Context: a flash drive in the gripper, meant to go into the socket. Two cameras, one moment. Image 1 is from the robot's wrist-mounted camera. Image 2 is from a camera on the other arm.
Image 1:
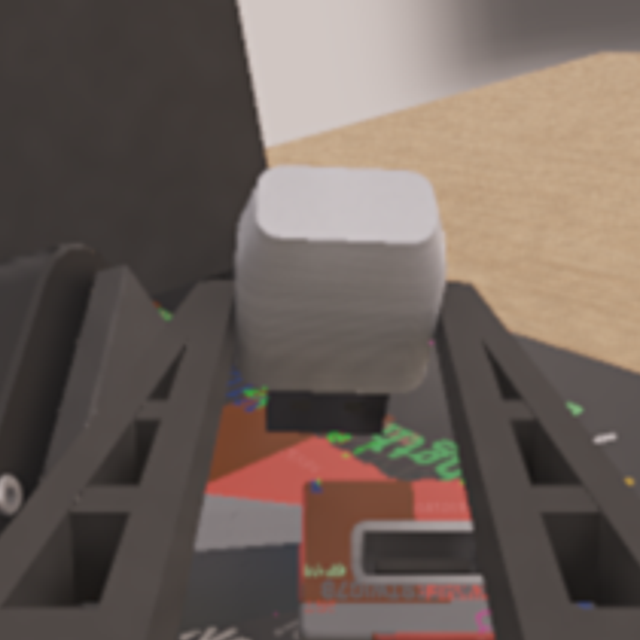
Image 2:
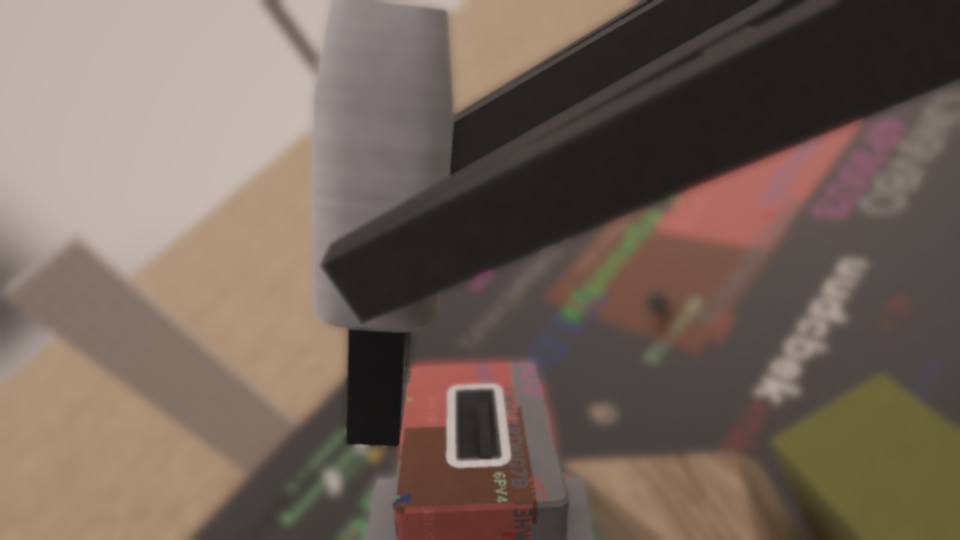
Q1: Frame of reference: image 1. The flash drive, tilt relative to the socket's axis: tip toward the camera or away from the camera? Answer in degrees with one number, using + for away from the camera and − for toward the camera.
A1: 6

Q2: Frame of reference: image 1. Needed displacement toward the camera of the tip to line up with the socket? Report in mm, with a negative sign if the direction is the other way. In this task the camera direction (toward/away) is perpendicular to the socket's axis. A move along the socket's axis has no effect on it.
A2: 8.5

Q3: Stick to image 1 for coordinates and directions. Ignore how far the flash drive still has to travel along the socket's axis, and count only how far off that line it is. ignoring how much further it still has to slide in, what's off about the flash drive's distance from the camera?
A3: it's too far

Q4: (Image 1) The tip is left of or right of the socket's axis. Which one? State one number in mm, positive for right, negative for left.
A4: -10.6

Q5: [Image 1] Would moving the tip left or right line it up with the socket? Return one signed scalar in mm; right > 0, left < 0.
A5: 10.6
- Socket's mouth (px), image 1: [422, 552]
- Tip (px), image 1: [324, 415]
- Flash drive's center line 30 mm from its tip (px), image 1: [343, 232]
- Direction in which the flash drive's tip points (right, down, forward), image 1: [-0.06, 0.70, 0.72]
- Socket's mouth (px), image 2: [476, 421]
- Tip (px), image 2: [380, 405]
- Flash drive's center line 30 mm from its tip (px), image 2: [394, 64]
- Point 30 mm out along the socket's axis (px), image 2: [471, 169]
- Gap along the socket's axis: 10.5 mm
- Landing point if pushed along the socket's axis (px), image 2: [389, 491]
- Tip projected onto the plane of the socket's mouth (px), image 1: [325, 474]
